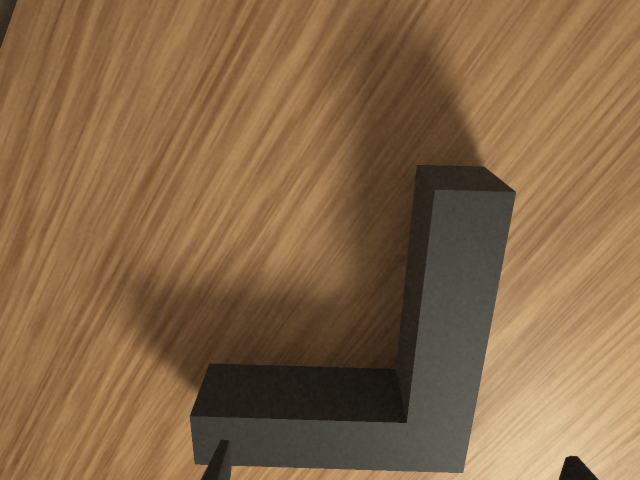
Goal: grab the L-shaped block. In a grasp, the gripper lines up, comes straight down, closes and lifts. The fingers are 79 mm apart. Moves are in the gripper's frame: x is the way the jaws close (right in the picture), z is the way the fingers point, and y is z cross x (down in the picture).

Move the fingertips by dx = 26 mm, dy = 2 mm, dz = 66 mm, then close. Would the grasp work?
Yes

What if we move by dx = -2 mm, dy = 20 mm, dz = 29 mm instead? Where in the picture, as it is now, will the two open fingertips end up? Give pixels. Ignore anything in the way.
(242, 427) and (496, 438)

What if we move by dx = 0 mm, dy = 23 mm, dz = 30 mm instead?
(251, 435) and (501, 447)

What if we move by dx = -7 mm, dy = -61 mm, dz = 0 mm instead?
(181, 212) and (598, 231)

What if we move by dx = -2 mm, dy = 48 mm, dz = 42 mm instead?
(250, 462) and (470, 472)
